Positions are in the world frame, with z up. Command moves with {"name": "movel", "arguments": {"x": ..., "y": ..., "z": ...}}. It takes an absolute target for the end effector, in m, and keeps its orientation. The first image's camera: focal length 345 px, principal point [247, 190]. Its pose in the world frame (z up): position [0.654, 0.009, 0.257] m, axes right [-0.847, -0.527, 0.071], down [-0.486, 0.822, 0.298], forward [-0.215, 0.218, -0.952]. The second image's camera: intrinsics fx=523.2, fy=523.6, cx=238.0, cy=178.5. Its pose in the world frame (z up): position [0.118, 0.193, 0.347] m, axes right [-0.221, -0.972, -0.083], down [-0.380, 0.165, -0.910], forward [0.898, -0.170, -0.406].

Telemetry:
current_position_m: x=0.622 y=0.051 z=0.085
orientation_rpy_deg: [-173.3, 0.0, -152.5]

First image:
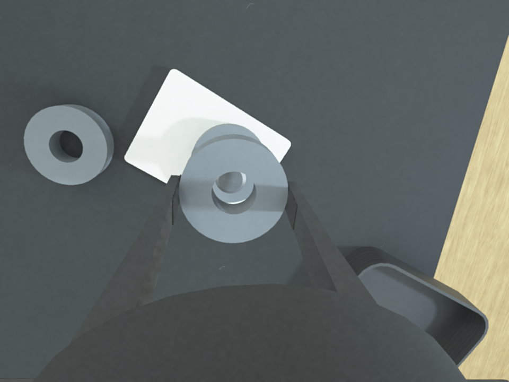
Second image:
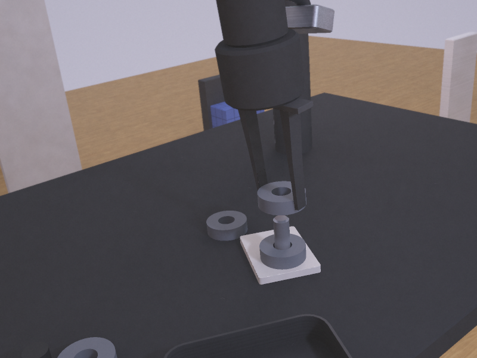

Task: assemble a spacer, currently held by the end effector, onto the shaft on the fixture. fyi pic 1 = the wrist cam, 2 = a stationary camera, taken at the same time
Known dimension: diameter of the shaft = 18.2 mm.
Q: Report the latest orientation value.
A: [-173.3, 0.0, -152.5]

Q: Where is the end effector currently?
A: x=0.622 y=0.051 z=0.085
